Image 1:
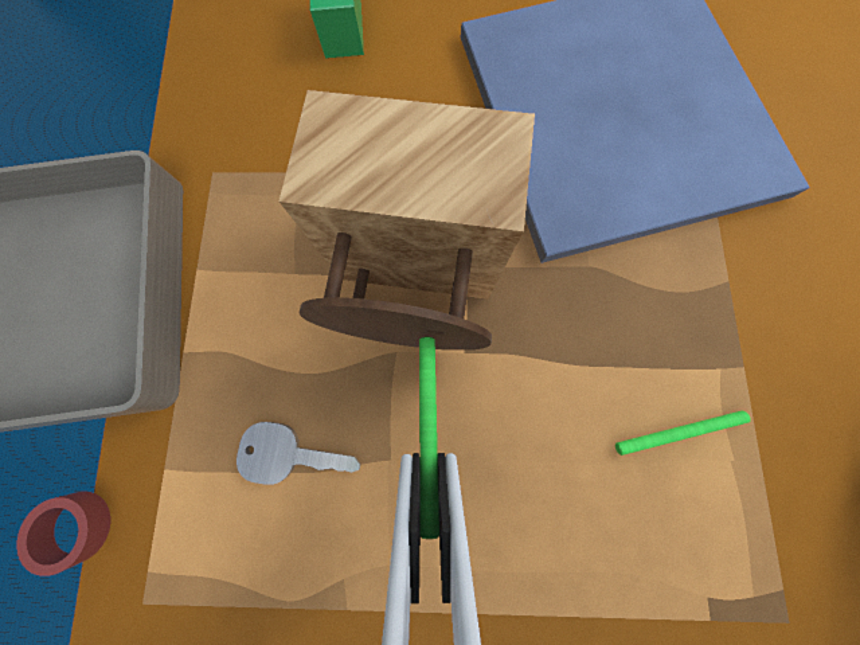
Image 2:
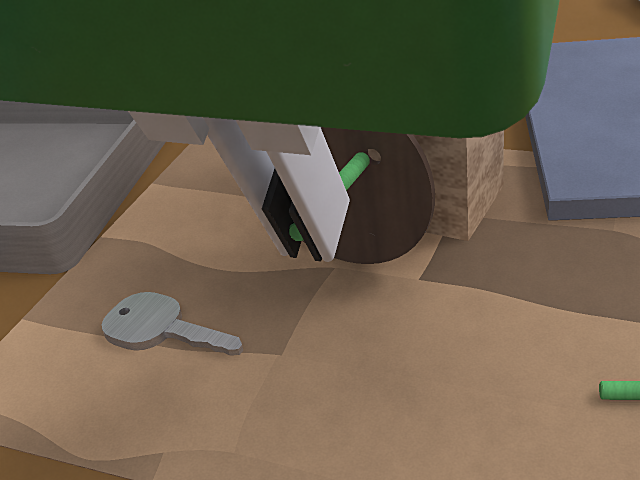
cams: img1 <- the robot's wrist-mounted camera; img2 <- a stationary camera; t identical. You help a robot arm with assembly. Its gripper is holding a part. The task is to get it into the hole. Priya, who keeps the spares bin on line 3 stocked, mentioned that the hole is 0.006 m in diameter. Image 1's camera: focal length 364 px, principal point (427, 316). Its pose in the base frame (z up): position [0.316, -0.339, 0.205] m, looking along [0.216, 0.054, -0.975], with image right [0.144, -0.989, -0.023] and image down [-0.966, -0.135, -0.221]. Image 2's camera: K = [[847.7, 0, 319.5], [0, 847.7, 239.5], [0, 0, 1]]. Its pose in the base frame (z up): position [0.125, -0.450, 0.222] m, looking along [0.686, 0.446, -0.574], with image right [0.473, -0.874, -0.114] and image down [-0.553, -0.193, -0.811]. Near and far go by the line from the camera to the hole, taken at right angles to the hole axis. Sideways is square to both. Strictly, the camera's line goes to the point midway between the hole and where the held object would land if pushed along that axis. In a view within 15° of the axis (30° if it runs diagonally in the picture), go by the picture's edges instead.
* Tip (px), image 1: (426, 339)
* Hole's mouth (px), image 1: (435, 332)
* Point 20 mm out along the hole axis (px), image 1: (427, 391)
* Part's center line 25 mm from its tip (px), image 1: (428, 414)
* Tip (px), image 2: (362, 159)
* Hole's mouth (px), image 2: (372, 156)
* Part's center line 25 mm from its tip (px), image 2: (337, 187)
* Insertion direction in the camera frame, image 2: [0.47, -0.55, 0.69]
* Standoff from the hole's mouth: 2.7 mm
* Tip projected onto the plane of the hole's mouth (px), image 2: (365, 155)
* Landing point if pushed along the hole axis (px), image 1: (428, 331)
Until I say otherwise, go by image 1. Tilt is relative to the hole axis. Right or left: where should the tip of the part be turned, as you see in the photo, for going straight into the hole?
right
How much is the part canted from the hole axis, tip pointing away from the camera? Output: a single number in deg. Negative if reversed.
11
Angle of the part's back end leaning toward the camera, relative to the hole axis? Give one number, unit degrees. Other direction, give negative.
11
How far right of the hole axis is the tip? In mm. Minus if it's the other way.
-2.6
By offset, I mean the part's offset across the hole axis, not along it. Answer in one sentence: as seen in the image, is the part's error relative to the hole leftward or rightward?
Its error is leftward.
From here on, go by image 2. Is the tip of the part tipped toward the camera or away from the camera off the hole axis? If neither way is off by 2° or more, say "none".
Away
